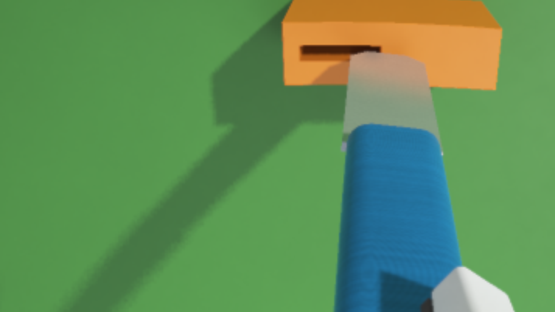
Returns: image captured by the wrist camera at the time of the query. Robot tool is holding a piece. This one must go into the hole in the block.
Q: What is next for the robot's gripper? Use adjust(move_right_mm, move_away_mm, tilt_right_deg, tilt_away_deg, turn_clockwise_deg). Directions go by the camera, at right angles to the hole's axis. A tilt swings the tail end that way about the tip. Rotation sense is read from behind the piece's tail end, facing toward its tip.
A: adjust(-14.9, 0.0, 0, -1, -5)
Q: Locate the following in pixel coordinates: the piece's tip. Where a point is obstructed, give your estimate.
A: [386, 55]
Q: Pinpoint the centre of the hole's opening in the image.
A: [340, 53]
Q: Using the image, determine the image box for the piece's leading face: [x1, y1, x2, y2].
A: [367, 51, 406, 58]
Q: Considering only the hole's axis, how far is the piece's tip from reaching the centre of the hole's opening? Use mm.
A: 1.4 mm
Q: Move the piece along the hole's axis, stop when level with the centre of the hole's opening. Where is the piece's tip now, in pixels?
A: [386, 54]
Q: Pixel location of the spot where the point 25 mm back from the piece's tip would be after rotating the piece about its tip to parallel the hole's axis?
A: [389, 78]
